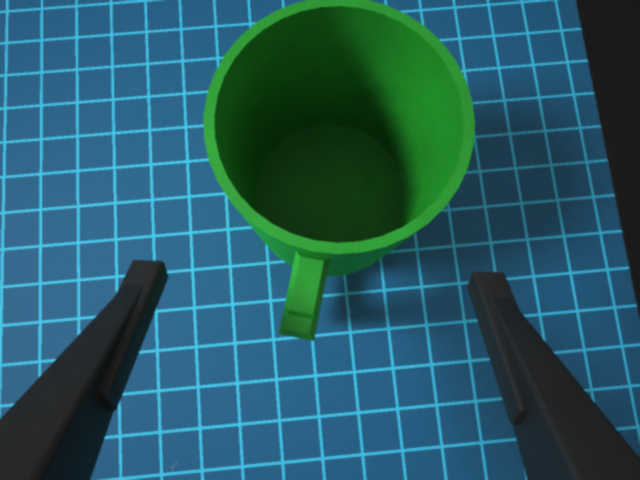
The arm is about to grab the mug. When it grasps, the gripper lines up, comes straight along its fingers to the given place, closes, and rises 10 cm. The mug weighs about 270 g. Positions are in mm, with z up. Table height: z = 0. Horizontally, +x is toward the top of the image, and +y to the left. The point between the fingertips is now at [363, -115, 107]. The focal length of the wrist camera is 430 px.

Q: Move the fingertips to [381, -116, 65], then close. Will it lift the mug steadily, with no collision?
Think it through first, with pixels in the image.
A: Open fingertips: [208, 232] and [430, 239]
Their height above the table: 65 mm
Way in: clear.
The fingers overlap it by 38 mm from their tips.
Width at the pads: 26 mm
Once gripped, the pads press on it head-on.
Weight: about 270 g
Center of mass: [330, 185]
The pads can hold that.
Answer: Yes.
